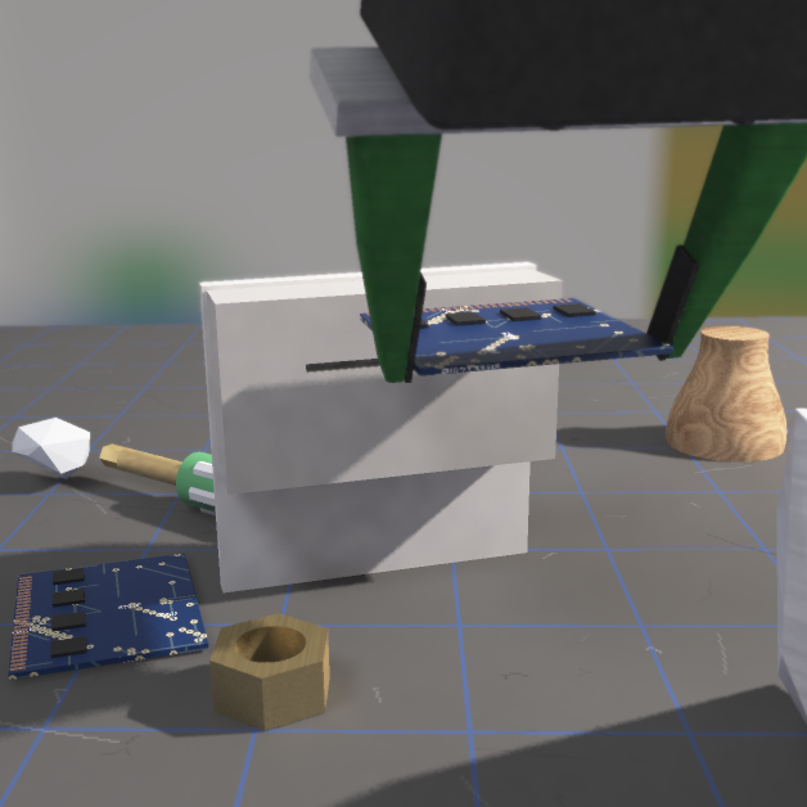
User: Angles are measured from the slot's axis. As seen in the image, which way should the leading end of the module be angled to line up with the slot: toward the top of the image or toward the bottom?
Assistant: bottom

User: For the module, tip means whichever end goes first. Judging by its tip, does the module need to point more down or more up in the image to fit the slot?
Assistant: down

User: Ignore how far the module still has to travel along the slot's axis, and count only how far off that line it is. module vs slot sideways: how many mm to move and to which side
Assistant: 11.8 mm, left

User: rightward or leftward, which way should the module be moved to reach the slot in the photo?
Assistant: leftward

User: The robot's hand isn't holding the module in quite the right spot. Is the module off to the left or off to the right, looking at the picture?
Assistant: It's off to the right.

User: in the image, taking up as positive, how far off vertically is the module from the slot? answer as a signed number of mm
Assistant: +14.1 mm

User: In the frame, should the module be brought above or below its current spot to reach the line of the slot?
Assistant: Below

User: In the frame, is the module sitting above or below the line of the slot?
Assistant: Above
